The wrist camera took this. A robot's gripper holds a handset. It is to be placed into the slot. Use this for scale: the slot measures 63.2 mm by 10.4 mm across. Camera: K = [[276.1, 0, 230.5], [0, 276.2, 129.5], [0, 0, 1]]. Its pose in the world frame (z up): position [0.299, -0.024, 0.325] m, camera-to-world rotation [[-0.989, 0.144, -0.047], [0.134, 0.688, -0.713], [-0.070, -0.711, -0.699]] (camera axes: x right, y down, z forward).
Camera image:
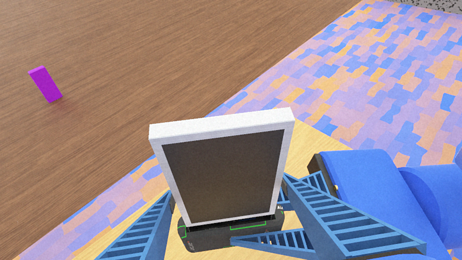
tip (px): [230, 215]

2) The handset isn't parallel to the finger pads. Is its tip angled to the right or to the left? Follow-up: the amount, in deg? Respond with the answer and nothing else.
left, 1.6°
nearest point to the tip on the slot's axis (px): [230, 216]
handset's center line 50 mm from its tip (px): [226, 179]
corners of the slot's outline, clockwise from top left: [185, 218], [272, 205], [275, 219], [185, 232]
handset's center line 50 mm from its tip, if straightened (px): [227, 179]
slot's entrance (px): [230, 218]

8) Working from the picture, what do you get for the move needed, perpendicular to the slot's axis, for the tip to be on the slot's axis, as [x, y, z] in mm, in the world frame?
[0.1, 0.8, -0.1]

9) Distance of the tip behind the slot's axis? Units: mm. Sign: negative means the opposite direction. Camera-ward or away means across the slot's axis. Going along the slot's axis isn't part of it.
1

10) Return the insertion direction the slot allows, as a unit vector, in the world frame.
[0.02, -0.11, -0.99]

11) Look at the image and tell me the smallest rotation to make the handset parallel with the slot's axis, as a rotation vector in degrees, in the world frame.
[0, 0, 0]

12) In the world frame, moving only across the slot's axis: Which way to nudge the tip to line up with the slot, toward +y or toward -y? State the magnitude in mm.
+y, 1 mm
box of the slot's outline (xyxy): [185, 205, 275, 232]
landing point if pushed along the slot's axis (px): [230, 217]
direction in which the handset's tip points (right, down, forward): [0.03, 0.63, 0.77]
